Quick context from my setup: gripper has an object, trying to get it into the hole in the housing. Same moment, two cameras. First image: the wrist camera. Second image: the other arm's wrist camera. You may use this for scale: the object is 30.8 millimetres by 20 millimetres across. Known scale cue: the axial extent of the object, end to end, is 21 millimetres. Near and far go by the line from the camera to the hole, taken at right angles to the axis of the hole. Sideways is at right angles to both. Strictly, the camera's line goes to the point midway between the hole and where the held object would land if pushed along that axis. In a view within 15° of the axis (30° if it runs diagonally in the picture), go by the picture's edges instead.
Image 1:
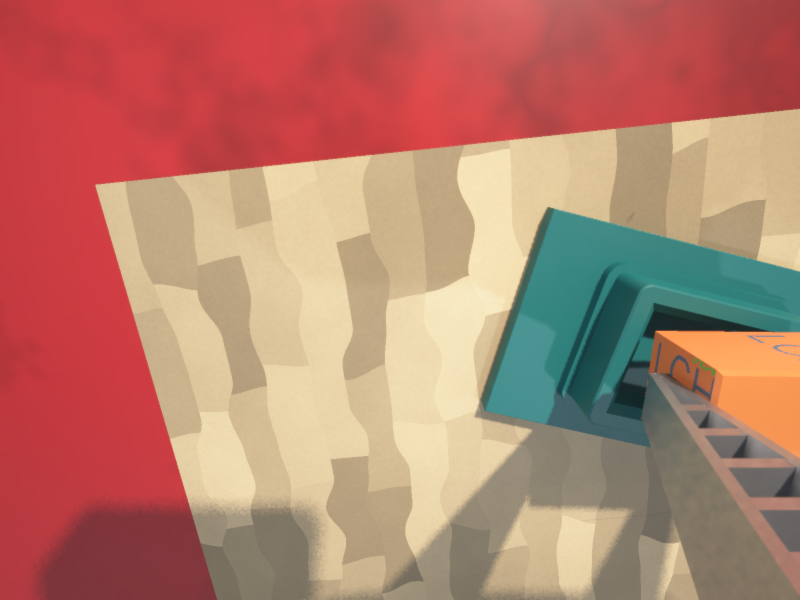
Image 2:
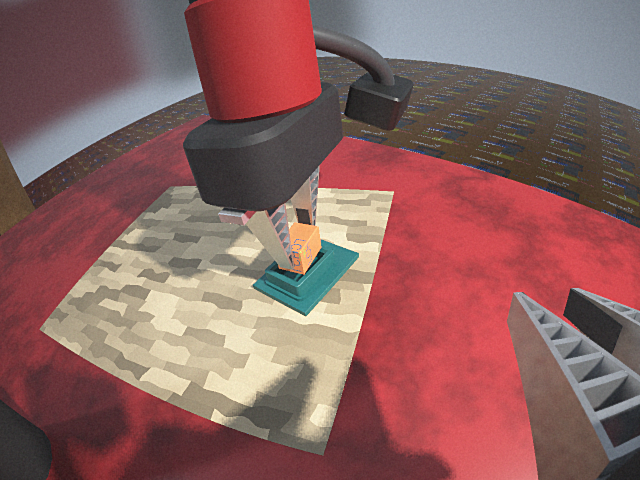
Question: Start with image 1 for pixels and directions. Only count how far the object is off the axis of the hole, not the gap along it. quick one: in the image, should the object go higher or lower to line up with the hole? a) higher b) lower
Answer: b
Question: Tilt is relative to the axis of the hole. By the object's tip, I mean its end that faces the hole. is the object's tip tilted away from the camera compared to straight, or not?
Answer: yes
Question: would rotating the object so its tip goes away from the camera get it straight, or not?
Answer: no
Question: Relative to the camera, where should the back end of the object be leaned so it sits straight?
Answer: Away from the camera
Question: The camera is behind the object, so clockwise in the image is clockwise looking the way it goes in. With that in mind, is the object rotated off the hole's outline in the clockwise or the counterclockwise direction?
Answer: It's rotated off in the counterclockwise direction.
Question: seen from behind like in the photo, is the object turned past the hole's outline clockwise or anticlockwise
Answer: anticlockwise
